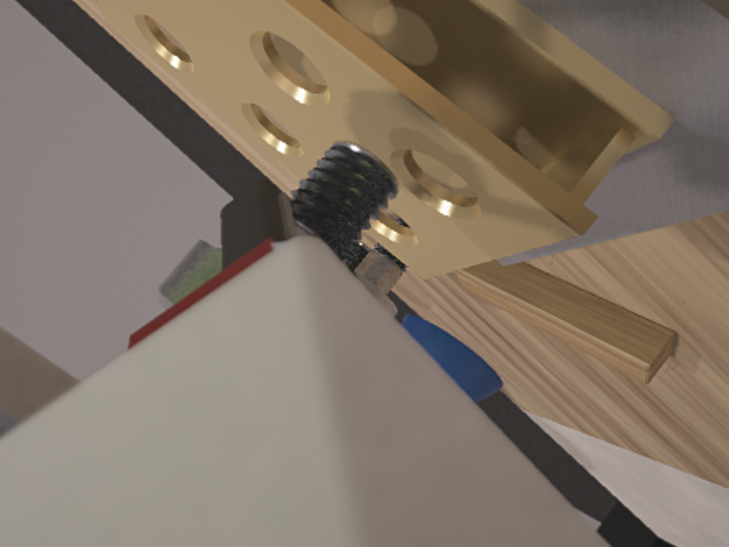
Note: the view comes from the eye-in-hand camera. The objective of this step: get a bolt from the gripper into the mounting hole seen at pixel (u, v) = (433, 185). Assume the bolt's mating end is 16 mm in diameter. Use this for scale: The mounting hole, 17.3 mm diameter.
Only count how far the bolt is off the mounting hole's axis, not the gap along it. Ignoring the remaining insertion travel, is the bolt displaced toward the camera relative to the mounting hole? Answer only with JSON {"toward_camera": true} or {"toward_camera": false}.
{"toward_camera": true}

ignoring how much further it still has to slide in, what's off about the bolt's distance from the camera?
it's too close

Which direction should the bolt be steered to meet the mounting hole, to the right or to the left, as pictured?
It should be steered to the right.
